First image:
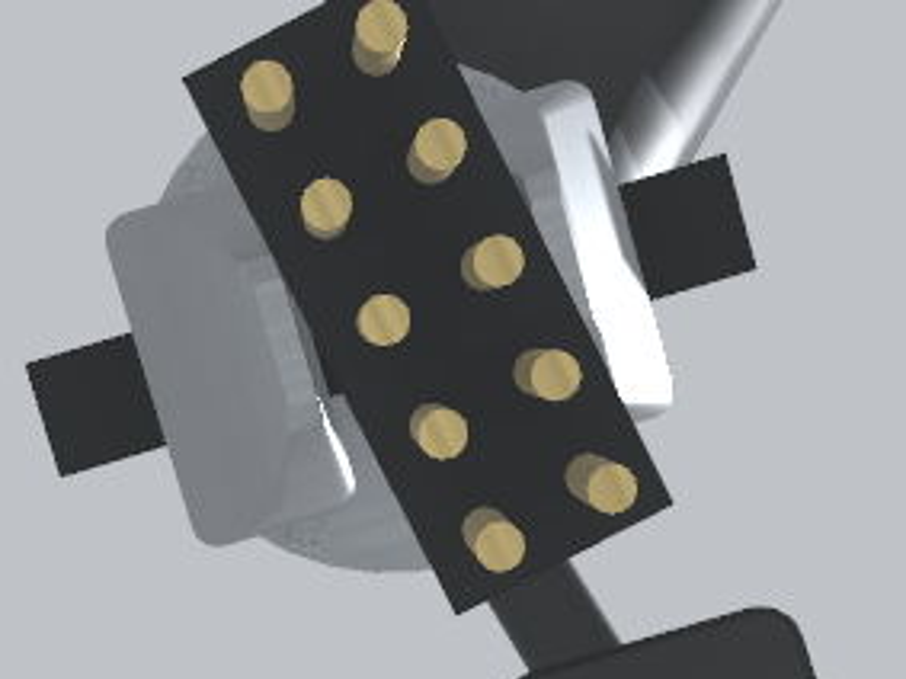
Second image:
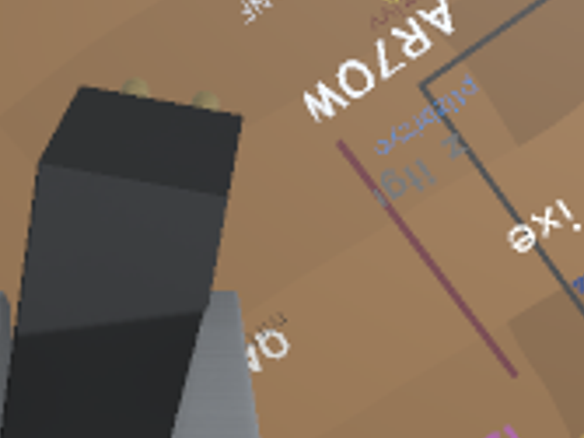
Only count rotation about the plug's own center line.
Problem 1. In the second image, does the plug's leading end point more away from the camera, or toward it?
Away
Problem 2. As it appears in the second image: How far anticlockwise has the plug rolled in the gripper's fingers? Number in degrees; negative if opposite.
-10.7
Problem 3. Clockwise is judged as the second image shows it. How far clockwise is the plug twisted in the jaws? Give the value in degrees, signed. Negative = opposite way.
10.7
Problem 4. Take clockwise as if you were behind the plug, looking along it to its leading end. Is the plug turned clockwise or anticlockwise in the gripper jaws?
Clockwise
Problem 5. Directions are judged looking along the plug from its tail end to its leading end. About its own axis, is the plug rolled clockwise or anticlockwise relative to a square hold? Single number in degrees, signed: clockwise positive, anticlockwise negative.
10.7
